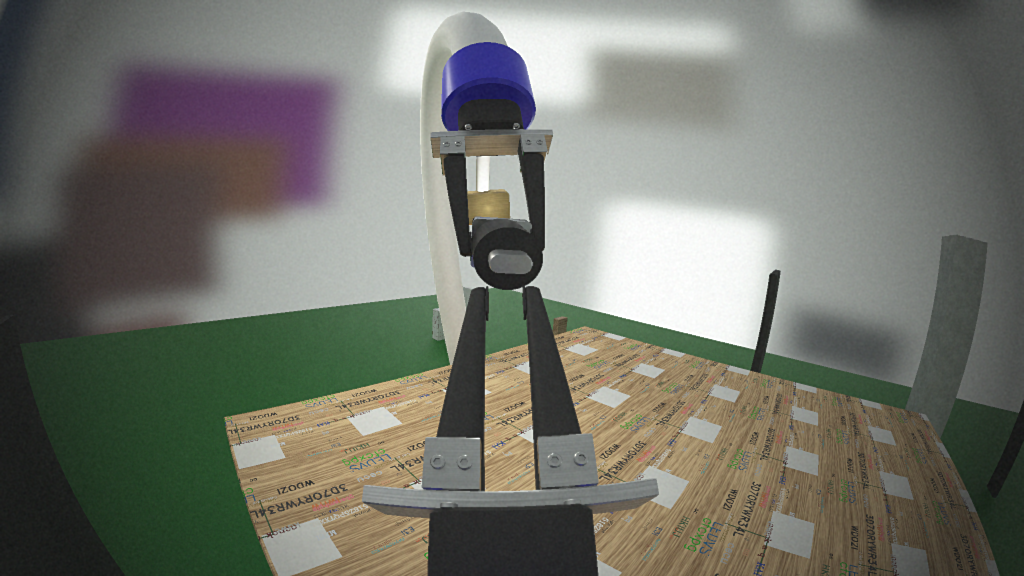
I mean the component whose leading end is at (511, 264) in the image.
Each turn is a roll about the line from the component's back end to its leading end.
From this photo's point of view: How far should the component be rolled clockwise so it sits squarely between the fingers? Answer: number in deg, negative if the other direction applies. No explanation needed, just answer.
-6
